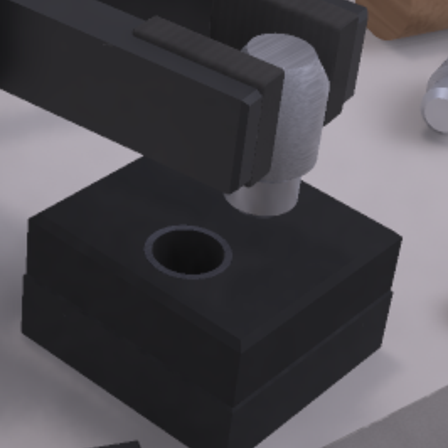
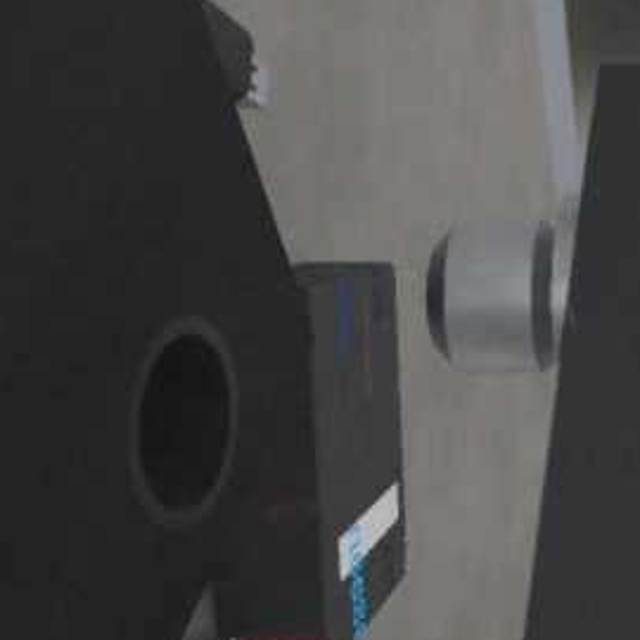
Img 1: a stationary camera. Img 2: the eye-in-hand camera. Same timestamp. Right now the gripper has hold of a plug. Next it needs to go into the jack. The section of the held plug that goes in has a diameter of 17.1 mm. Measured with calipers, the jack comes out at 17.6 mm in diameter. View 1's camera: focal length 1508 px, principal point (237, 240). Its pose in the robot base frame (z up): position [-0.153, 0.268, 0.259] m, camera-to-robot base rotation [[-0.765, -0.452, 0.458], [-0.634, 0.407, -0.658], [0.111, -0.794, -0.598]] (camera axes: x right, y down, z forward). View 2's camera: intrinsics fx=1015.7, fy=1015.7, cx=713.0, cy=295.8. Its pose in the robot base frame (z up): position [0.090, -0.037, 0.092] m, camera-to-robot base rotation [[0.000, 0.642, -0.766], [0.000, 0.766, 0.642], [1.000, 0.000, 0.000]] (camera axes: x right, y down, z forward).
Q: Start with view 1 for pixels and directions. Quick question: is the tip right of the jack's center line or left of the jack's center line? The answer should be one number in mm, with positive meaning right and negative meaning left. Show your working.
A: Tip at (258, 202), jack at (188, 251)
Gap along the axis ≈ 22.3 mm
Pushed straight in, it lands at (247, 279)
Its miss has a component of 62.3 px right
Scale that way ≈ 4.2 px/mm
Offset = 62.3 / 4.2 = 14.8 mm
Answer: 14.8
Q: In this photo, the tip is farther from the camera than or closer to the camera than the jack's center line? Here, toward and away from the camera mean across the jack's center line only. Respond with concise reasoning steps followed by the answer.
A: View 1: tip at (258, 202), jack at (188, 251)
View 2: tip at (441, 296), jack at (188, 421)
Let g be the gap along the axis, d the offset away from view 1's camera, and s the offset to the right in view 1
s ≈ 14.8 mm
In view 1 it looks 12.9 mm out along the axis: 0.79 g + 0.61 d - 0.02 s = 12.9
In view 2 it looks 24.1 mm out along the axis: 0.89 g - 0.45 d + 0.06 s = 24.1
Solving: g = 22.4 mm, d = -7.3 mm
Answer: Closer
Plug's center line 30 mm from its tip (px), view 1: (275, 89)
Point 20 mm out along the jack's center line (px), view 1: (196, 183)
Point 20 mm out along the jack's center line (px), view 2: (388, 421)
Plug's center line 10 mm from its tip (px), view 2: (531, 296)
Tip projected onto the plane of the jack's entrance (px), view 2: (239, 296)
